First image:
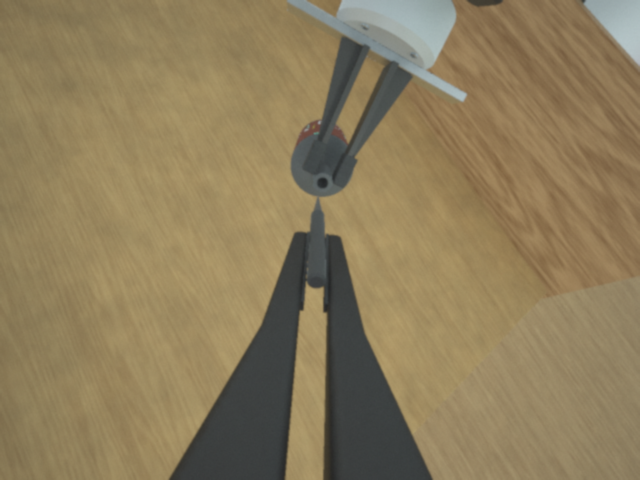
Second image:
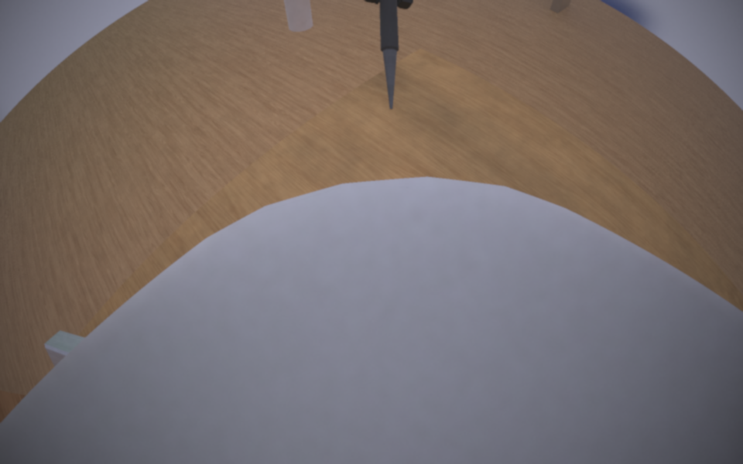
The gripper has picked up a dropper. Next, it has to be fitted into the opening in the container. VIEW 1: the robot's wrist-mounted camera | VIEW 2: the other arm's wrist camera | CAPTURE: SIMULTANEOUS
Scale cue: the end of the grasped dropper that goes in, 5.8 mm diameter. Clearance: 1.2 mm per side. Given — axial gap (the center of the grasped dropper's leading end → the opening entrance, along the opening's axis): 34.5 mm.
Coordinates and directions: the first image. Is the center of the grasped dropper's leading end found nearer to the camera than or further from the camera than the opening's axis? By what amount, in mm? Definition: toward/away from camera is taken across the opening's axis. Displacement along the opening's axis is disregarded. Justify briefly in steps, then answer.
The first image: tip at (317, 197), opening at (322, 183)
The second image: tip at (391, 109), opening at (382, 198)
Let g be the gap along the axis, d the offset away from the first image's camera, and s the offset to the right in the first image
s ≈ -3.0 mm
In the first image it looks 8.6 mm out along the axis: 0.3 g + 0.95 d + 0.02 s = 8.6
In the second image it looks 34.5 mm out along the axis: 1.0 g + 0.03 d - 0.02 s = 34.5
Solving: g = 34.5 mm, d = -1.8 mm
=> 1.8 mm nearer
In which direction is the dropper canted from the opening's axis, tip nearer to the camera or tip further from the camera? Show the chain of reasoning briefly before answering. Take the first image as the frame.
If it were straight, the dropper would be seen about 20° from end-on
It's seen about 22° from end-on
Its rear end leans 22 - 20 = 2° further from the camera, so its tip points nearer to the camera
=> Nearer
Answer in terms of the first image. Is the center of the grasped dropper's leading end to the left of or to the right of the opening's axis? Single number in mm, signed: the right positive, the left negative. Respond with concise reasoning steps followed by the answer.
Tip at (317, 197), opening at (322, 183)
Gap along the axis ≈ 34.5 mm
Pushed straight in, it lands at (318, 180)
Its miss has a component of 4.3 px to the left
Scale that way ≈ 1.43 px/mm
Offset = 4.3 / 1.43 = 3.0 mm
=> -3.0
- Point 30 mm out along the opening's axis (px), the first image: (322, 198)
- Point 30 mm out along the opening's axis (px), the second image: (382, 120)
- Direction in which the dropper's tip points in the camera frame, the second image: [0.01, 0.99, 0.11]
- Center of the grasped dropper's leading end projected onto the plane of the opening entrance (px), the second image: (391, 198)
